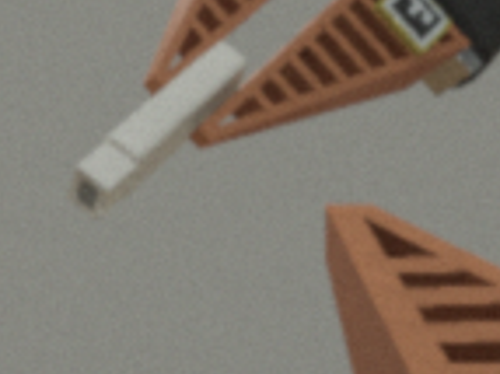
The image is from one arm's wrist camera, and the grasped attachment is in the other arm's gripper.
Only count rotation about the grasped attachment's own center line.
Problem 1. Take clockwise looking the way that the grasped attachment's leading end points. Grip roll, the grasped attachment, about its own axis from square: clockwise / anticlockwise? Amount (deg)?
clockwise, 18°
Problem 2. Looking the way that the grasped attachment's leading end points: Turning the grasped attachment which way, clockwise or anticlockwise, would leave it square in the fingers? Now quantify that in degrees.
anticlockwise, 18°
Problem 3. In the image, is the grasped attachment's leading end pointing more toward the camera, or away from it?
toward
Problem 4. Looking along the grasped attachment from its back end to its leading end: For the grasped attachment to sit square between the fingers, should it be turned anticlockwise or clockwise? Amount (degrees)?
anticlockwise, 18°
